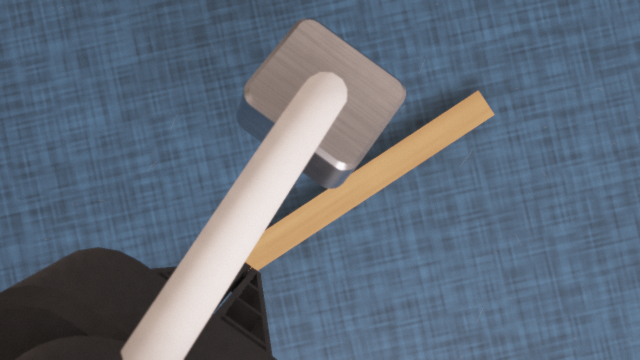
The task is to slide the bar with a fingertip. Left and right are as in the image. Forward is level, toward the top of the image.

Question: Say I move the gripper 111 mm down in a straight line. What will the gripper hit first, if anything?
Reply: The bar
